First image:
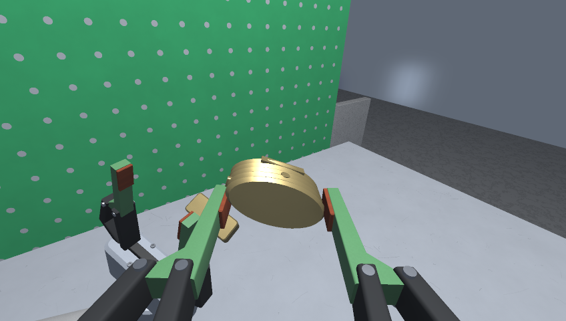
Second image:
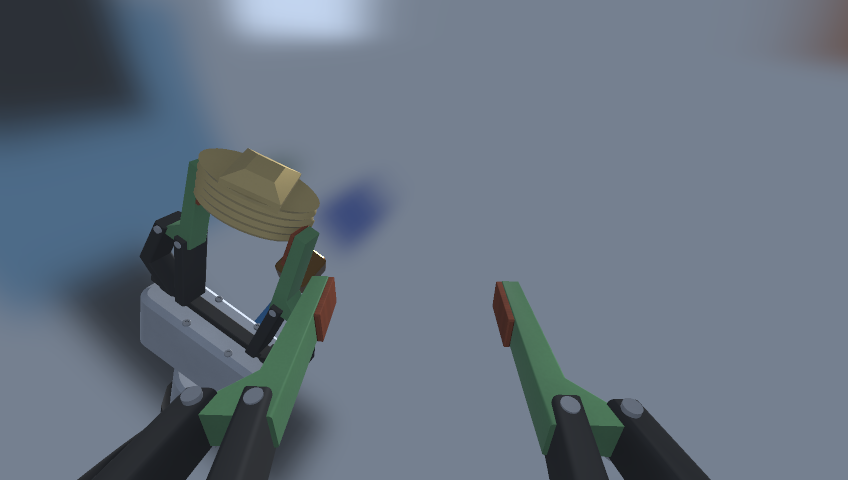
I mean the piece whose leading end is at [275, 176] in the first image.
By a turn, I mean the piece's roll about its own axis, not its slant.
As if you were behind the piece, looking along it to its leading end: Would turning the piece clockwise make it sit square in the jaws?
No
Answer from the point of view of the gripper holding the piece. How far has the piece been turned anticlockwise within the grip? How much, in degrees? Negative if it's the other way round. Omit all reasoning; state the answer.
-19
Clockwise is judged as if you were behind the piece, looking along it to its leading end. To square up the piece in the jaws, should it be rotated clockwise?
No
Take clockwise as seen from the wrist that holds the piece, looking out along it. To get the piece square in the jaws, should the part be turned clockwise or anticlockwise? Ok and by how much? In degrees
Anticlockwise, 19 deg
